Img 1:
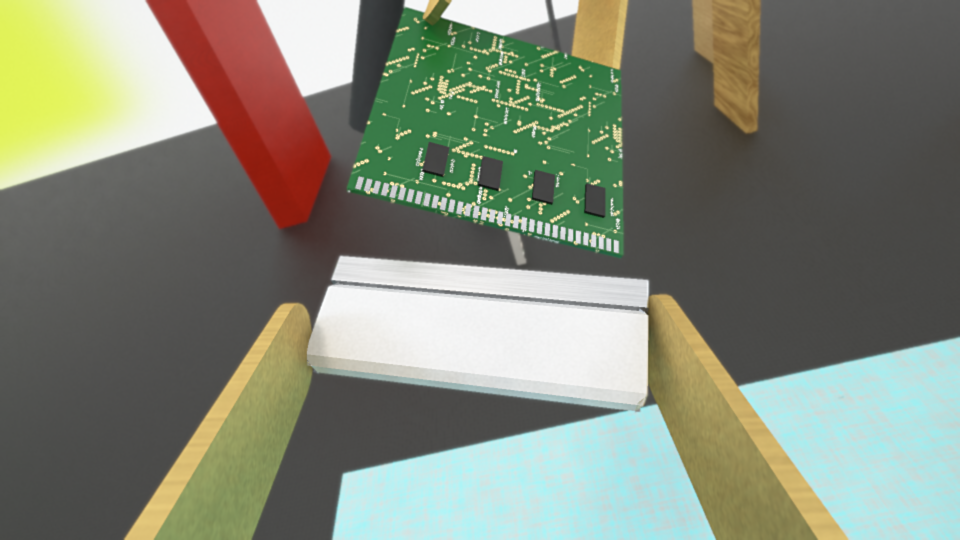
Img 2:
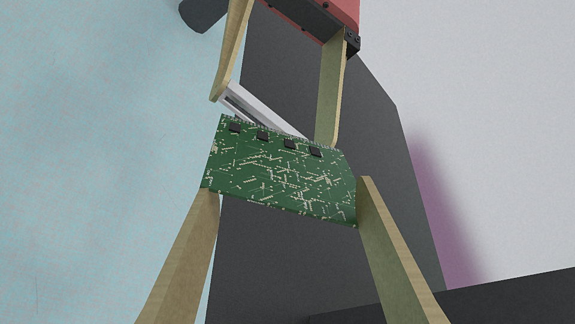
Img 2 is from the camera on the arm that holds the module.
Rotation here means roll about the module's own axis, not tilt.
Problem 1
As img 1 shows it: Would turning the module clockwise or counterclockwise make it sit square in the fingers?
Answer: clockwise
